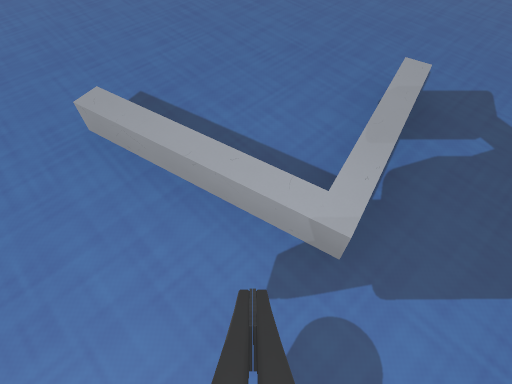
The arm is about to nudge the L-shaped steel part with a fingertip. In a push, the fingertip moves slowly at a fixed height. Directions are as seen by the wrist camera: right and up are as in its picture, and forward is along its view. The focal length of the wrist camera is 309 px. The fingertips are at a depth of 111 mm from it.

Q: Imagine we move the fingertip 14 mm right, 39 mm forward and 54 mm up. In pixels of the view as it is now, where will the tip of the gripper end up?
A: (283, 165)

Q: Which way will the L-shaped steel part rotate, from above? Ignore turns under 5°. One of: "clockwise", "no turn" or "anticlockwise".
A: no turn

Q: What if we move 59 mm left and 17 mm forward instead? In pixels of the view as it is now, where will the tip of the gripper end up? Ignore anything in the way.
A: (111, 290)
